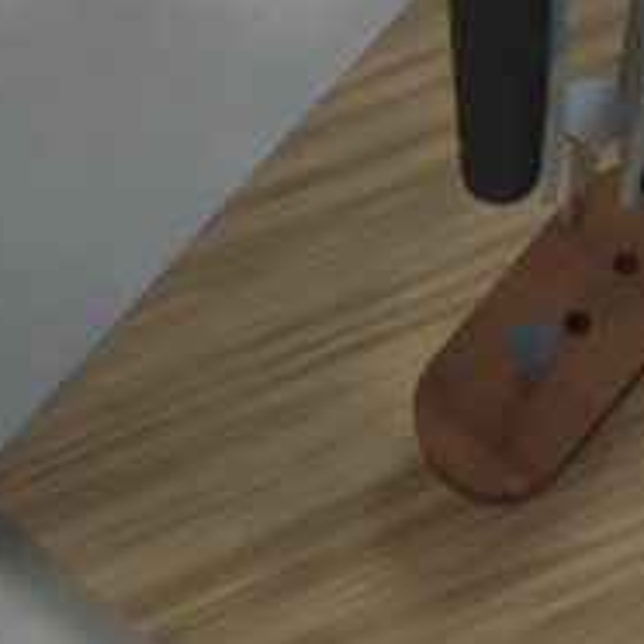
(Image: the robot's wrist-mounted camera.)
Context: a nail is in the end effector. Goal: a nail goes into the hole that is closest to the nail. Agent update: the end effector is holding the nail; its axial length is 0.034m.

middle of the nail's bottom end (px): (573, 232)
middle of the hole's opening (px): (577, 322)
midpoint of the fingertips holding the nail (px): (587, 142)
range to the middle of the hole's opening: 18.4 cm
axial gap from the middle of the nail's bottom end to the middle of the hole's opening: 0.0277 m
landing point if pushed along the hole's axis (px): (563, 299)
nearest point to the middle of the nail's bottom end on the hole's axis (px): (589, 258)
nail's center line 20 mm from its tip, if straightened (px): (583, 167)
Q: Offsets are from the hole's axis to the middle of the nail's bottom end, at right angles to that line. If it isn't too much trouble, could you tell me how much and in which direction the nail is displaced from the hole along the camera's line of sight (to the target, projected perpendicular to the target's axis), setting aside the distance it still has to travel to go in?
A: 2.9 mm away from the camera
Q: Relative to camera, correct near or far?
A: Near
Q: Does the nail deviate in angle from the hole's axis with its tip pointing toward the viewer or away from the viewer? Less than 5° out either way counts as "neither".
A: neither
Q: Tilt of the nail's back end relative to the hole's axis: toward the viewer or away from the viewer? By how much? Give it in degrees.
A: 0.0°
